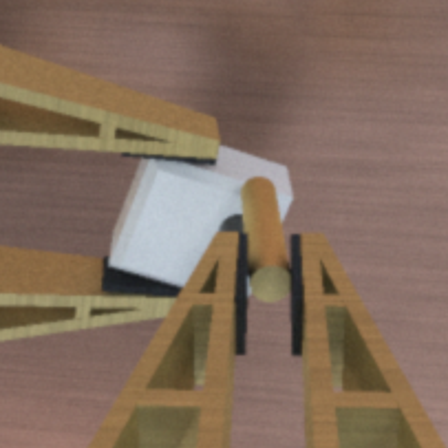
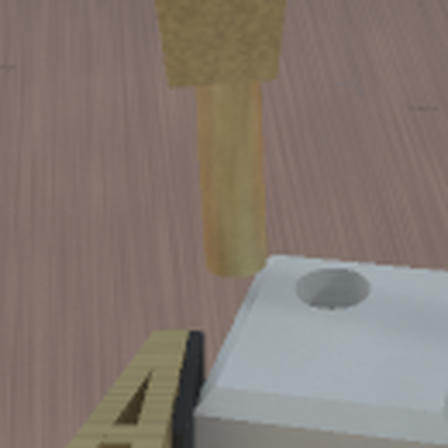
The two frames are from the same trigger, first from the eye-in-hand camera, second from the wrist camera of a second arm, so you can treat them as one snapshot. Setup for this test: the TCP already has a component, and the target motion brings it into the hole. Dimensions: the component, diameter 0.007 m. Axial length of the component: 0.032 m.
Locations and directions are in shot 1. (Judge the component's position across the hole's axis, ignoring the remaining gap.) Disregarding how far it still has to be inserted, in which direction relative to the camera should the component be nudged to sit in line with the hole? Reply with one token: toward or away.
away
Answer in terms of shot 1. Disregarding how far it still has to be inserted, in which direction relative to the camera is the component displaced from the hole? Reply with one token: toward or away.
toward
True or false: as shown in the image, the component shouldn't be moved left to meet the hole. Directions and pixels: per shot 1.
False
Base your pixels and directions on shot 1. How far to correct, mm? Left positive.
4.6 mm
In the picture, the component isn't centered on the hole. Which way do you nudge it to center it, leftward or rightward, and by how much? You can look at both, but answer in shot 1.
Leftward, 4.6 mm
